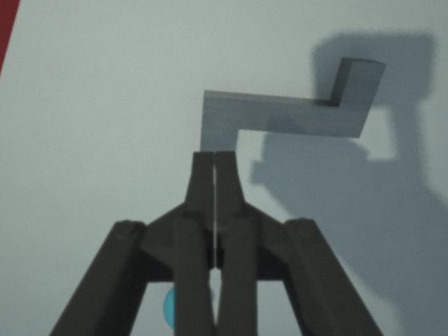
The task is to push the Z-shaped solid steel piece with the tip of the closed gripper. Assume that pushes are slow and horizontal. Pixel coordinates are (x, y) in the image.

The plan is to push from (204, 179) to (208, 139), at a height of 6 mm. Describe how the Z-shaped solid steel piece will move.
It slides, and turns clockwise by about 15° (seen from above).

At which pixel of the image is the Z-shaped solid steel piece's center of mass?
(282, 114)

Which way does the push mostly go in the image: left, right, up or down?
up
